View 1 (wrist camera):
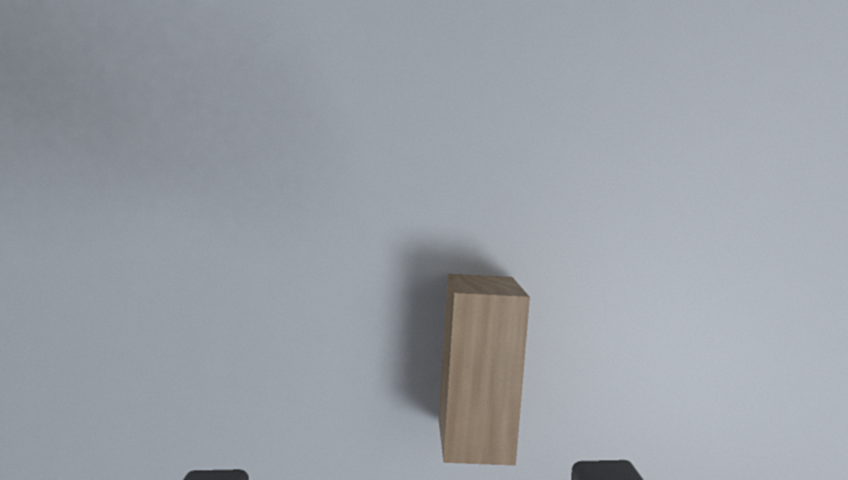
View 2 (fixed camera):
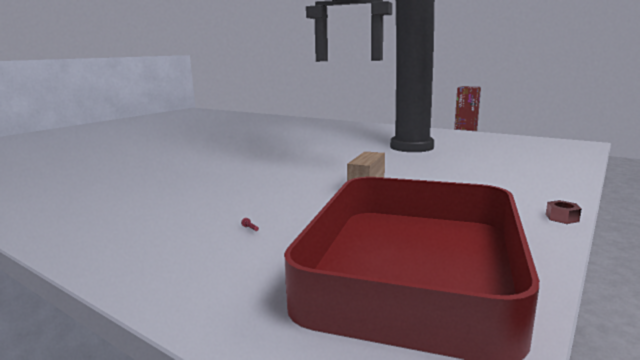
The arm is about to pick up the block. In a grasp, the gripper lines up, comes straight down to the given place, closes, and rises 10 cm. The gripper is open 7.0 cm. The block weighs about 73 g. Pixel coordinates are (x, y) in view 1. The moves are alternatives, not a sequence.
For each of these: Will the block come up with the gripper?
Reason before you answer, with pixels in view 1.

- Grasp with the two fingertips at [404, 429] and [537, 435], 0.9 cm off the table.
Way in: clear.
The fingers overlap it by 3.6 cm from their tips.
Width at the pads: 3.3 cm
Once gripped, the pads press on it head-on.
Weight: about 73 g
Center of mass: [480, 364], 3.8 cm horizontally from the middle of where it's gripped
The pads can hold that.
Answer: Yes.

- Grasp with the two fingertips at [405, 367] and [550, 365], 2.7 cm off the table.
Way in: clear.
The fingers overlap it by 1.7 cm from their tips.
Width at the pads: 3.4 cm
Once gripped, the pads press on it head-on.
Weight: about 73 g
Center of mass: [480, 364], 0.1 cm horizontally from the middle of where it's gripped
The pads can hold that.
Answer: Yes.

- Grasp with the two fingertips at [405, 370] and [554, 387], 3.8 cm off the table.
Way in: clear.
The fingers overlap it by 0.6 cm from their tips.
Width at the pads: 3.4 cm
Once gripped, the pads press on it head-on.
Weight: about 73 g
Center of mass: [480, 364], 0.1 cm horizontally from the middle of where it's gripped
The pads can hold that.
Answer: Yes.

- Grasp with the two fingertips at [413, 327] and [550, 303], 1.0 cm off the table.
Way in: clear.
The fingers overlap it by 3.4 cm from their tips.
Width at the pads: 3.8 cm
Once gripped, the pads press on it about 5° from head-on.
Weight: about 73 g
Center of mass: [480, 364], 2.1 cm horizontally from the middle of where it's gripped
The pads can hold that.
Answer: Yes.

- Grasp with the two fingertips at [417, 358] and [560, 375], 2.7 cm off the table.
Way in: clear.
The fingers overlap it by 1.8 cm from their tips.
Width at the pads: 3.4 cm
Once gripped, the pads press on it head-on.
Weight: about 73 g
Center of mass: [480, 364], 0.1 cm horizontally from the middle of where it's gripped
The pads can hold that.
Answer: Yes.
